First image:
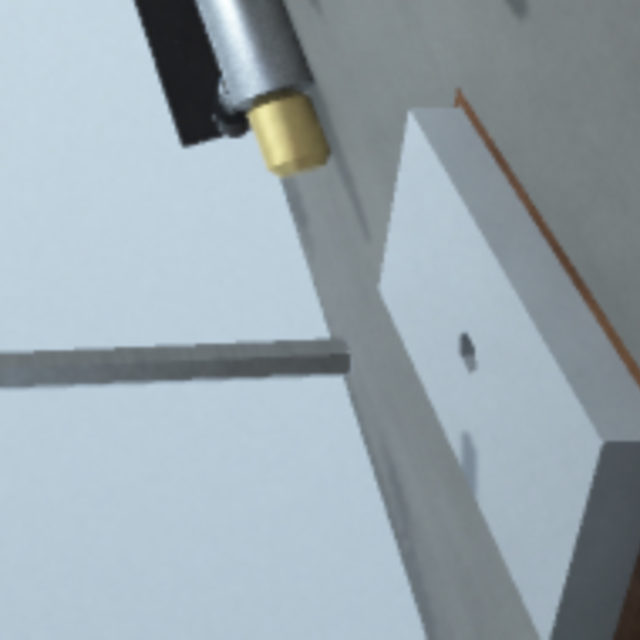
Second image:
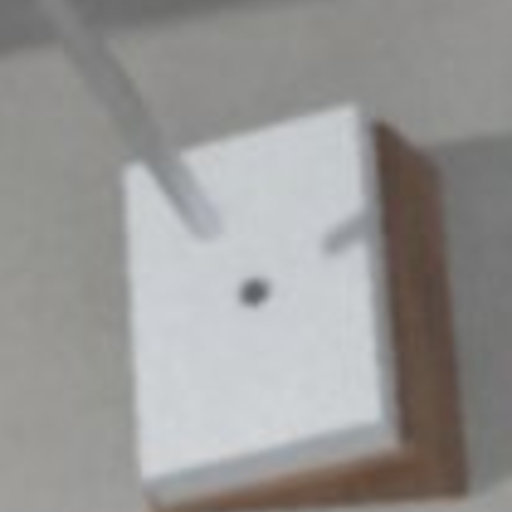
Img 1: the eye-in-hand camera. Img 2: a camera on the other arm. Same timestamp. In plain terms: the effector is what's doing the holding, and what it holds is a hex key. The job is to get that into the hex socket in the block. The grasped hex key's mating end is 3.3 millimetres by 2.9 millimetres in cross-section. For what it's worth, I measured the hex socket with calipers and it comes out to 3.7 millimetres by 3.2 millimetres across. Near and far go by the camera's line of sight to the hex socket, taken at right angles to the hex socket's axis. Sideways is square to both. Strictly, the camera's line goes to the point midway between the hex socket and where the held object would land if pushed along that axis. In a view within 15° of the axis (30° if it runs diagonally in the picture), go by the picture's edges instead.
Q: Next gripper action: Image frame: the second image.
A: It's lined up and straight, so slide it straight in.
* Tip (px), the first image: (346, 357)
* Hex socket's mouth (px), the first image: (467, 352)
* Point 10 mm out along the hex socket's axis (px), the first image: (361, 357)
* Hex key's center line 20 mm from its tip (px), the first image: (133, 366)
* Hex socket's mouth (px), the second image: (254, 291)
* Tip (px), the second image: (210, 228)
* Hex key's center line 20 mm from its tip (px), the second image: (125, 106)
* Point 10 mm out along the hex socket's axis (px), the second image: (215, 235)
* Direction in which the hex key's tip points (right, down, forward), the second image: [0.32, 0.34, 0.89]
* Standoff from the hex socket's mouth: 11 mm
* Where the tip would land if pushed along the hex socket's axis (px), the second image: (254, 292)
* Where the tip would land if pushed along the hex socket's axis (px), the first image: (467, 351)
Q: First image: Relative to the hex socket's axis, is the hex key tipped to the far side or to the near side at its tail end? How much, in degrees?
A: 0 deg
